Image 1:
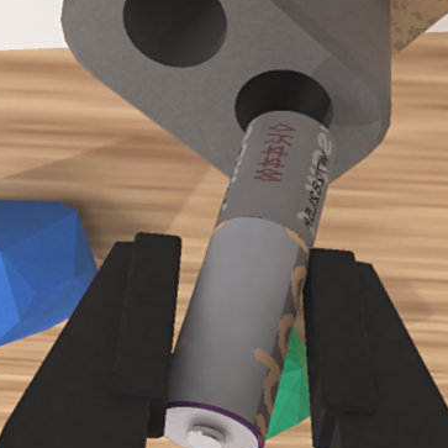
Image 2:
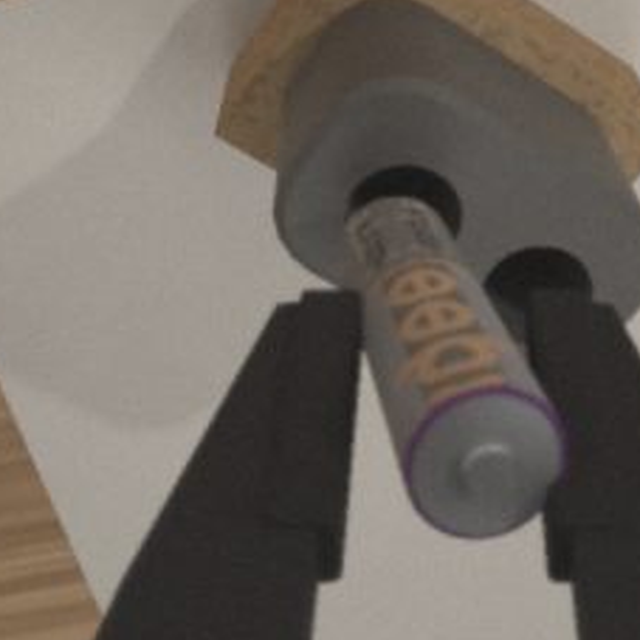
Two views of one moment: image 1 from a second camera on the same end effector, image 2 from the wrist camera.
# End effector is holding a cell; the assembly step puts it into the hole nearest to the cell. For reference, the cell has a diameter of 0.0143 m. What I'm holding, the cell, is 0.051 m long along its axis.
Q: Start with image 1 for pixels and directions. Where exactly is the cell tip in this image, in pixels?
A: (291, 143)
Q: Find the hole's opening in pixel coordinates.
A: (283, 111)
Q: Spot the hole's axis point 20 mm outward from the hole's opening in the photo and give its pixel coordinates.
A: (272, 193)
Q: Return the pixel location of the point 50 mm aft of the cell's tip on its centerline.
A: (207, 433)
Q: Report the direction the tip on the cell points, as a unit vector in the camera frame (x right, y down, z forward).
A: [0.23, -0.78, 0.59]
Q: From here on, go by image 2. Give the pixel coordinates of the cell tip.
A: (393, 249)
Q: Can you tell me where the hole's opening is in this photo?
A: (403, 218)
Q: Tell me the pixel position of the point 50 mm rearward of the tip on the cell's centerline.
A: (487, 466)
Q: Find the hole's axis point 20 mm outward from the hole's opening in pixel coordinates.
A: (413, 302)
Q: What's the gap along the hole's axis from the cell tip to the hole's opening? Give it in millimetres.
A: 7.9 mm
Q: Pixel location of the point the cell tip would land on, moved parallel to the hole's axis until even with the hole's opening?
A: (390, 219)
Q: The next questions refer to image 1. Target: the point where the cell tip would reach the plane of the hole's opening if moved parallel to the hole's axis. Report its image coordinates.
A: (294, 113)
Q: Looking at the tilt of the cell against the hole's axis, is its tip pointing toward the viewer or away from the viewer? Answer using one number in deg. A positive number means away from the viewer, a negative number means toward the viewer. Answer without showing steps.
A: -9
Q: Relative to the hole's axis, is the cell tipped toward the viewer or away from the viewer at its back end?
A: Away
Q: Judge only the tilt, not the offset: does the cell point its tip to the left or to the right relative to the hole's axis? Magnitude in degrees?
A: Right, 7°
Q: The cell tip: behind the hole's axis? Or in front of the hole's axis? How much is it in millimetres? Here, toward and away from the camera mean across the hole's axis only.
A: Behind, 0.1 mm
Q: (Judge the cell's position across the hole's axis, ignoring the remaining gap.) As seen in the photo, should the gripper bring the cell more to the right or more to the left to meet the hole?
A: It should bring it more to the left.
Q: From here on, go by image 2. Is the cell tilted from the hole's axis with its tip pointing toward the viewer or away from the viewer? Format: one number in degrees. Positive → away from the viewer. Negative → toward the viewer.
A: 9
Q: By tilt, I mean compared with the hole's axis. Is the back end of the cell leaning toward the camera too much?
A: Yes
